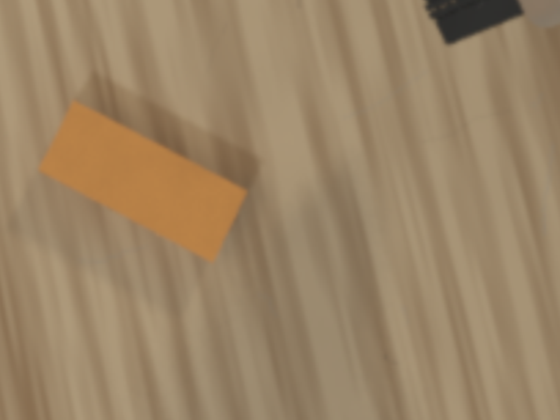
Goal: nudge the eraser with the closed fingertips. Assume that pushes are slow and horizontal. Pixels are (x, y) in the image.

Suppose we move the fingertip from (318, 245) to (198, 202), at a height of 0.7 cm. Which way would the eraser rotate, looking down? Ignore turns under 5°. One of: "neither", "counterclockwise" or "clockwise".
neither
